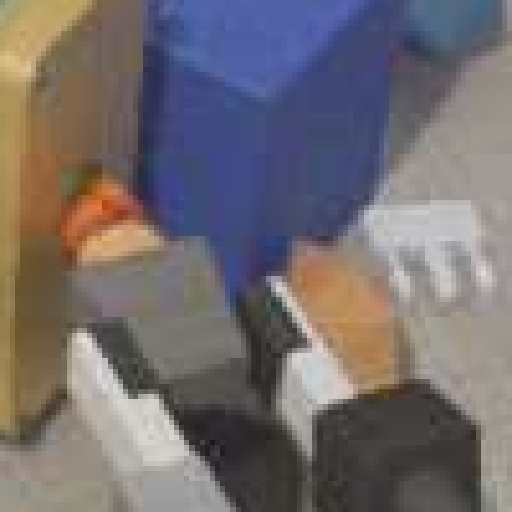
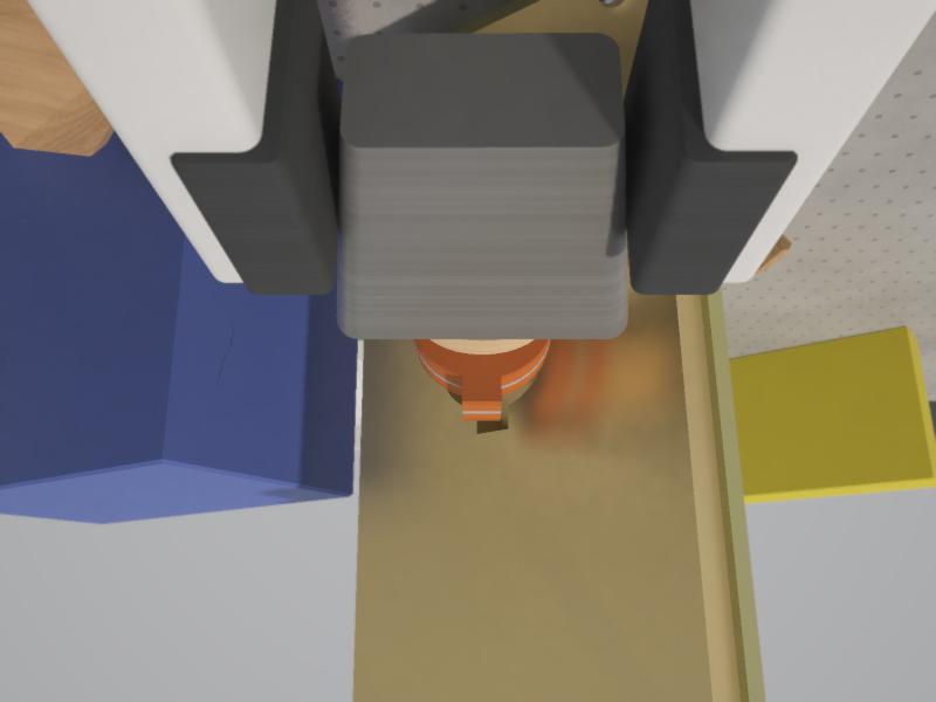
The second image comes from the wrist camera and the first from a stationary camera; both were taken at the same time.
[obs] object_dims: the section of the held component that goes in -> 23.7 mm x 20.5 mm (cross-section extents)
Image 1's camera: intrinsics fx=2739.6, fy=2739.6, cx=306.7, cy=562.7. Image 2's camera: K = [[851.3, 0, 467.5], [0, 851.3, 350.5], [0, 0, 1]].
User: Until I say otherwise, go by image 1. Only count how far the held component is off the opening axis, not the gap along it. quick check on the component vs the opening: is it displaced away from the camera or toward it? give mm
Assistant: toward the camera, 1.8 mm
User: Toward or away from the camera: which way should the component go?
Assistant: Away from the camera
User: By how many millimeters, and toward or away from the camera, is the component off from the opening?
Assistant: 1.8 mm toward the camera.
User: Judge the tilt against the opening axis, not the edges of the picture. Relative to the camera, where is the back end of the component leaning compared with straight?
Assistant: Toward the camera
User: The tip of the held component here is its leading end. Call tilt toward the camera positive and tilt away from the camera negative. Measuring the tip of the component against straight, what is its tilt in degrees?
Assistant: -24°
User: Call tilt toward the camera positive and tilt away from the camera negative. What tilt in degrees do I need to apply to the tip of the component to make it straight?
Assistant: +24°
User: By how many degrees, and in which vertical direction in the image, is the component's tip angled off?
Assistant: 26° up
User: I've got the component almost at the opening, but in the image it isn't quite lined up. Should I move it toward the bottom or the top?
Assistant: top
